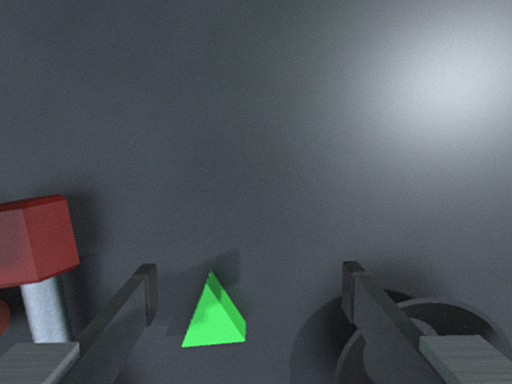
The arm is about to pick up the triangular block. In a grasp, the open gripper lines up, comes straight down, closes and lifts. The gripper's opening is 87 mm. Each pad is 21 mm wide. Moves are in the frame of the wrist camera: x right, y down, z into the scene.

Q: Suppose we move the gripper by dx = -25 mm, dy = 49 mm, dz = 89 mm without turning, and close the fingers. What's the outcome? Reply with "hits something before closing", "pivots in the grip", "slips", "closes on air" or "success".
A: success

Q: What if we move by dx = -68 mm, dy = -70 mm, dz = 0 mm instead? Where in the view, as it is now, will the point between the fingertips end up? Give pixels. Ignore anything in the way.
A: [106, 138]

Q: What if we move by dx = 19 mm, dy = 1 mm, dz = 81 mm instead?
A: [278, 257]

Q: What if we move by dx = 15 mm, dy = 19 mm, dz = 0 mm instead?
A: [281, 326]

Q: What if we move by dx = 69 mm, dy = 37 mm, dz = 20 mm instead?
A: [381, 345]
